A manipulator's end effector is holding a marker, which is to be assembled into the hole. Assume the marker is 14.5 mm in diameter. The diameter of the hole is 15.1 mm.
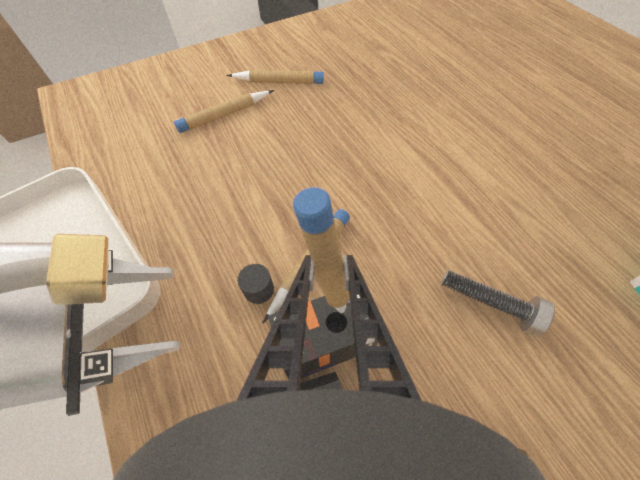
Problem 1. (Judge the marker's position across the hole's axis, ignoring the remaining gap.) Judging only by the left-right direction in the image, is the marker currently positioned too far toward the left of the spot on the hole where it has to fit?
No

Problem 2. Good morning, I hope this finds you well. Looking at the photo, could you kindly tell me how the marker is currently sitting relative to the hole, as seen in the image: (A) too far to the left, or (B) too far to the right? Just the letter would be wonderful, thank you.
B

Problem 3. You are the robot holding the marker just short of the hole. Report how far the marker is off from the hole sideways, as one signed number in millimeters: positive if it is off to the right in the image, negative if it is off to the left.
+3.9 mm

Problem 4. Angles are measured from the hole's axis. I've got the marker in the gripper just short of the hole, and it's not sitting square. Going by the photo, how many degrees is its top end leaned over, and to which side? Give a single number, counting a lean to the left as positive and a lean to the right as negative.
7°

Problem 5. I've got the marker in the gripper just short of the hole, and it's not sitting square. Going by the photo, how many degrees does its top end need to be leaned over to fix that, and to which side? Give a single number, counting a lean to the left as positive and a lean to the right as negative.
-7°

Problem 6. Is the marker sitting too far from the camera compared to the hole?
Yes

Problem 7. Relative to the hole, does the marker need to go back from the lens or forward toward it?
Forward toward the lens, 5.9 mm.
